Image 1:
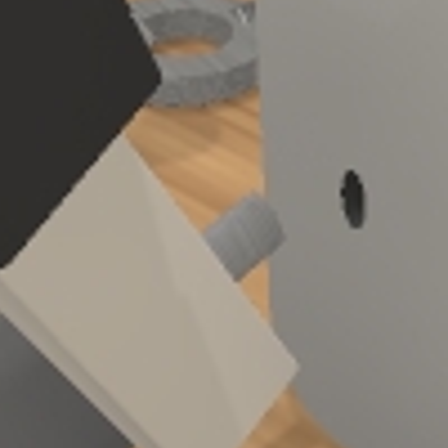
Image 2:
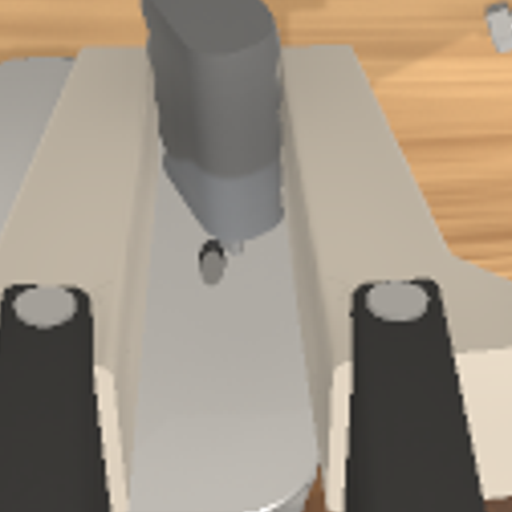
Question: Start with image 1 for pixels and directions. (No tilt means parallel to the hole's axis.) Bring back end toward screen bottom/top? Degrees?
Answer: Toward screen top, 9°
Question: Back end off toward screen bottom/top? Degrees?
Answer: Toward screen bottom, 9°
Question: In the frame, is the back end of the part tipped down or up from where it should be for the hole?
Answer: down
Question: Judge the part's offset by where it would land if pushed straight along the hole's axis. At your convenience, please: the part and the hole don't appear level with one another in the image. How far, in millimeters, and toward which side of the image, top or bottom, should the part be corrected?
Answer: Toward the bottom, 3 mm
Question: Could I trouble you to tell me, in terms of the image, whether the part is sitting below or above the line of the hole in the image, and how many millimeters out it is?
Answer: Above, 3 mm
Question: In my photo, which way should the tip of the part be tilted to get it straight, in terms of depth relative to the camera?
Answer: Away from the camera
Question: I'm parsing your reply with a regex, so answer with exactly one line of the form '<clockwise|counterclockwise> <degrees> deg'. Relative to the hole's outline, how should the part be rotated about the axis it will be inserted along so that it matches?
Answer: clockwise 28 deg
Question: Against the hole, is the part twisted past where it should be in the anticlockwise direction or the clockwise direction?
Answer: anticlockwise
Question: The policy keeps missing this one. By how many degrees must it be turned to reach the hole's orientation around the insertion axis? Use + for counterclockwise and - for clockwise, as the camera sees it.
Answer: -28°
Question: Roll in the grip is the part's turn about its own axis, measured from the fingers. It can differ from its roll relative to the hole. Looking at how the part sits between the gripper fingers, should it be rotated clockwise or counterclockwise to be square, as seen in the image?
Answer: Clockwise
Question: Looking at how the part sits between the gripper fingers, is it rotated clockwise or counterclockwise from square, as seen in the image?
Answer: Counterclockwise
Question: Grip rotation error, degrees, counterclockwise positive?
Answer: +27°
